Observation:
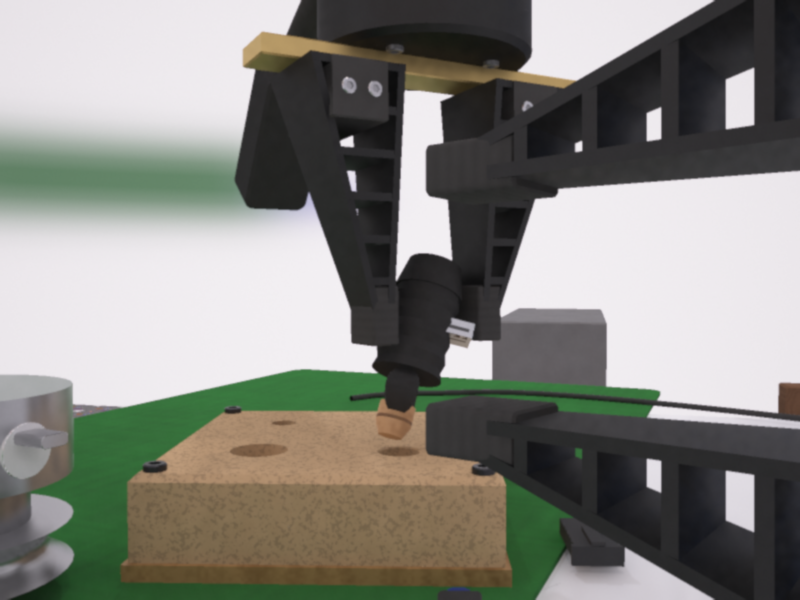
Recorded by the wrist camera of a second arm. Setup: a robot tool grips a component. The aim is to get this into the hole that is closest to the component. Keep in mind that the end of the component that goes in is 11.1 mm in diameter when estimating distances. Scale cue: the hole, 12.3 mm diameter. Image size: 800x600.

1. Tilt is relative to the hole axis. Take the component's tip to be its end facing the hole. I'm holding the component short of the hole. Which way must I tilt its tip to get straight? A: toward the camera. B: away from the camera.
B

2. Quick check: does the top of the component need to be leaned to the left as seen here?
Yes.

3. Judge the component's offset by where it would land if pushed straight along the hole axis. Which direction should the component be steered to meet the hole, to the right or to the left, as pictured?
It should be steered to the right.

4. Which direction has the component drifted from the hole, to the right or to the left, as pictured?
It has drifted to the left.
